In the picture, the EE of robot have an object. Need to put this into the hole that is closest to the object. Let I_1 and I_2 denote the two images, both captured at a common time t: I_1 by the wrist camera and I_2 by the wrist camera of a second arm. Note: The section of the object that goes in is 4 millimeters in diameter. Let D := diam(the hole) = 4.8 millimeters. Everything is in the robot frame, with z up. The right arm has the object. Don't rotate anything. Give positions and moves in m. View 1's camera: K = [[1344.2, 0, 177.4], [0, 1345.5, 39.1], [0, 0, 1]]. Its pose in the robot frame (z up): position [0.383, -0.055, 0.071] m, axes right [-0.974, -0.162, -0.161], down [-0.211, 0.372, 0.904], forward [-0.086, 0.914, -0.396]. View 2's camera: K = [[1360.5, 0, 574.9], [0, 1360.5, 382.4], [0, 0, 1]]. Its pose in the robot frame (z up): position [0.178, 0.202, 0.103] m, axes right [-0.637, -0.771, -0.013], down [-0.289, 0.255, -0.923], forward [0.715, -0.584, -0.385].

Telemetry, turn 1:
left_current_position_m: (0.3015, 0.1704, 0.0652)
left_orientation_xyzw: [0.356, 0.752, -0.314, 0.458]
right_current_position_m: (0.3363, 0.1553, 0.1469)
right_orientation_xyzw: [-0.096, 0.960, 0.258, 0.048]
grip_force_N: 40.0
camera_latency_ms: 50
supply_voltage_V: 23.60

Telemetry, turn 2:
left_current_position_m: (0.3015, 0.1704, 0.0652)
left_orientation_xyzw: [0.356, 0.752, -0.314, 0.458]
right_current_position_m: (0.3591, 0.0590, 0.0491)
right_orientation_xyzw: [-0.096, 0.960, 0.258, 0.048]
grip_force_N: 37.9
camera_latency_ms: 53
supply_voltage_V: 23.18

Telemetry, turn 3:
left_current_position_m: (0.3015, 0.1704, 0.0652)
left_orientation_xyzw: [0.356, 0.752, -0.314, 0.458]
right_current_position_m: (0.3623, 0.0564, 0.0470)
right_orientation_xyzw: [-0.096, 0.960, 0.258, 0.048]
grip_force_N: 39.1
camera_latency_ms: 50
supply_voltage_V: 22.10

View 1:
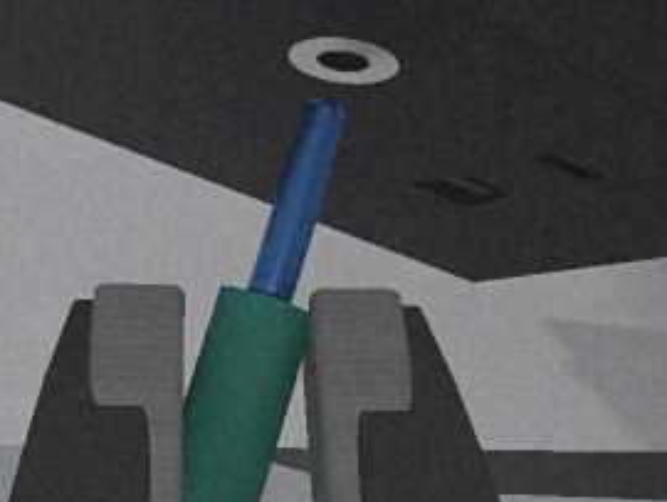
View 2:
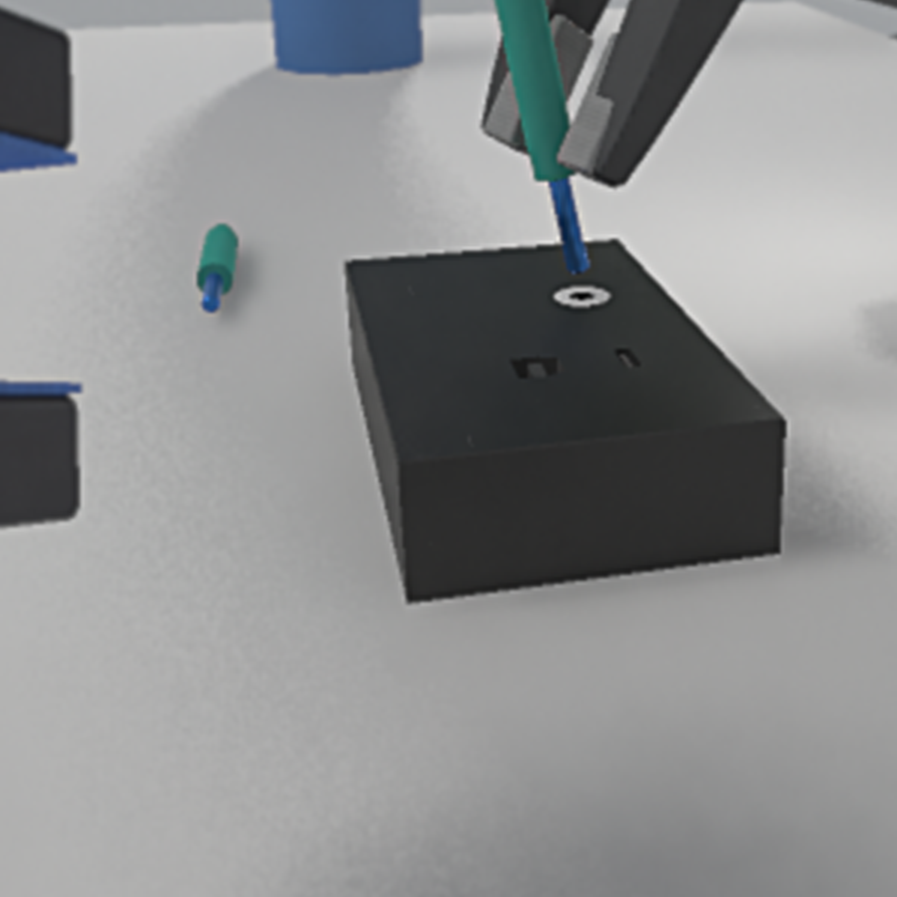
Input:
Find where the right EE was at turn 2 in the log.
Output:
(0.3591, 0.0590, 0.0491)

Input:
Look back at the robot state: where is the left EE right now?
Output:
(0.3015, 0.1704, 0.0652)
